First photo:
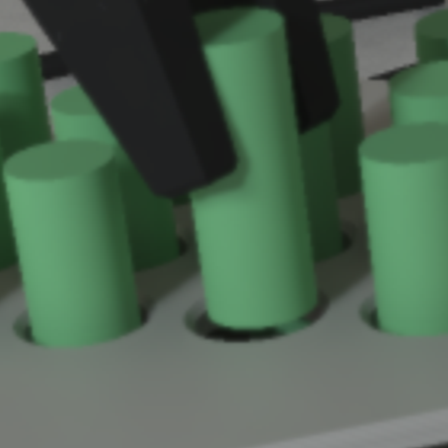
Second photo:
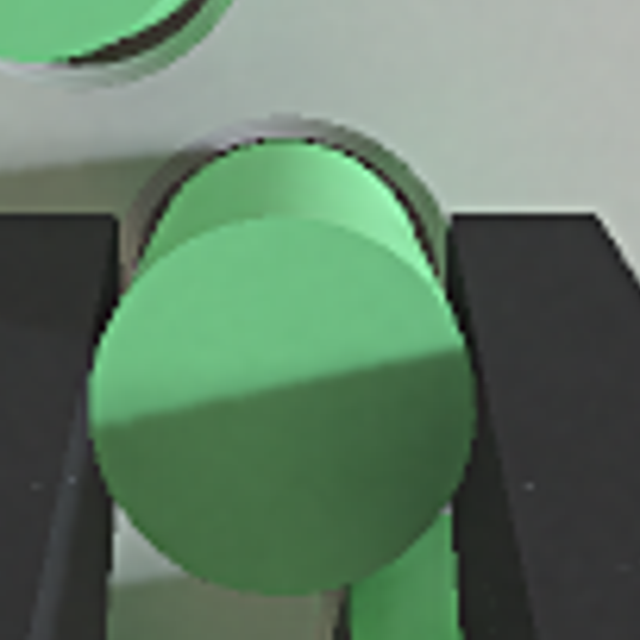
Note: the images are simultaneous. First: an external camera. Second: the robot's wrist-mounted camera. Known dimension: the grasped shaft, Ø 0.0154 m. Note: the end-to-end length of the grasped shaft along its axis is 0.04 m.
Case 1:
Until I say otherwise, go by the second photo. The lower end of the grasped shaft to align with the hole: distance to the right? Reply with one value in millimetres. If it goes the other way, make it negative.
0.0

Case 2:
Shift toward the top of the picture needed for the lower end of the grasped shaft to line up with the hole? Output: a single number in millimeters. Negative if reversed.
-1.2

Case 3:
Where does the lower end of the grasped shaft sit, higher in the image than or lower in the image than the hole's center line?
higher

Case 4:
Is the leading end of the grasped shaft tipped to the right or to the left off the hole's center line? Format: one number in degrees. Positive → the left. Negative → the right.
-0.2
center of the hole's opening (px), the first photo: (256, 311)
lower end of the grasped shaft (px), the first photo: (262, 305)
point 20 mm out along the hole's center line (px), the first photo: (238, 176)
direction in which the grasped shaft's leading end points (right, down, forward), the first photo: [0.12, 0.88, 0.46]
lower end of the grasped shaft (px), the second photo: (284, 275)
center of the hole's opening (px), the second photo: (284, 293)
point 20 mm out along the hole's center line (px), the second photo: (285, 351)
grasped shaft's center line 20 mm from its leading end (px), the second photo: (283, 329)
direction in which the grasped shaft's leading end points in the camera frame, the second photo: [0.00, -0.14, 0.99]
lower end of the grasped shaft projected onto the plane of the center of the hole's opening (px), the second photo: (284, 272)
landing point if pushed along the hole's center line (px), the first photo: (263, 312)
